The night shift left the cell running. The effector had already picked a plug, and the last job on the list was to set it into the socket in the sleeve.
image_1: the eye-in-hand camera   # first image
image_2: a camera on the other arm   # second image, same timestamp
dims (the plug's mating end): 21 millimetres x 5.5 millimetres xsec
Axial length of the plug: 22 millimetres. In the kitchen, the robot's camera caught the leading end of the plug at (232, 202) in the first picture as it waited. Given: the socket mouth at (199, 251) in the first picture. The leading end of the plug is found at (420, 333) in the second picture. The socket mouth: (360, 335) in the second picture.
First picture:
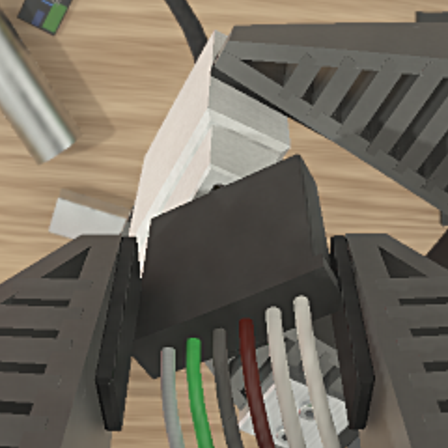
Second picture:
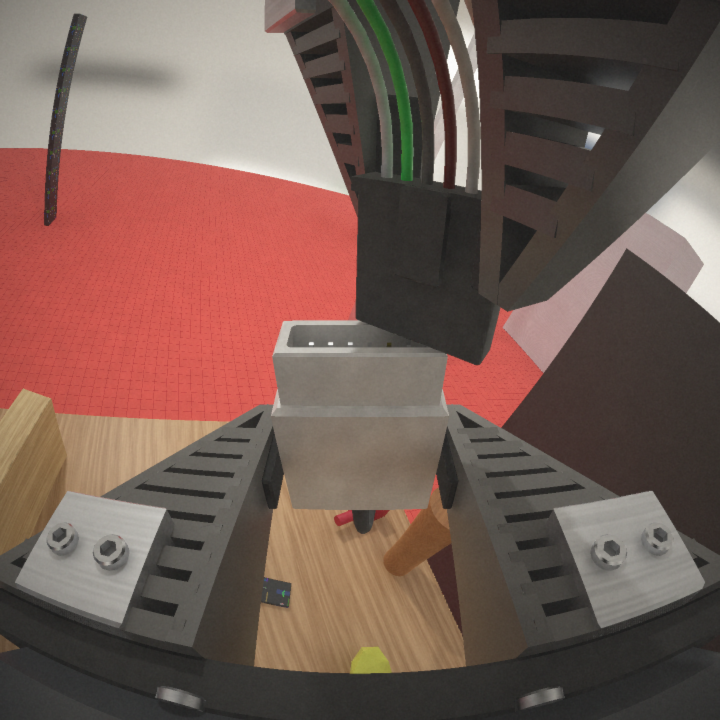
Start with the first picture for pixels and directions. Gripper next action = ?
Twist the plug 34° counterclockwise, as seen from its tail end. Shift the plug 3.9 mm left and 8.4 mm farther from the camera. Then push it straight in.
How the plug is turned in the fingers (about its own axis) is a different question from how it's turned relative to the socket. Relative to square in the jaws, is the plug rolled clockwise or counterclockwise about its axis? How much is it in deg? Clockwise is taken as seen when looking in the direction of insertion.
28° counterclockwise
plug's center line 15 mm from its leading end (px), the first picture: (232, 280)
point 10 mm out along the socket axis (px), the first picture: (196, 303)
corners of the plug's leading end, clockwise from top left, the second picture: (353, 319), (372, 306), (490, 349), (478, 367)
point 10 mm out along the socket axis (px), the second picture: (360, 274)
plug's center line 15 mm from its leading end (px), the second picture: (432, 239)
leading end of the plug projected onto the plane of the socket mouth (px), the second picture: (420, 335)
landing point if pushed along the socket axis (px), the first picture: (232, 200)
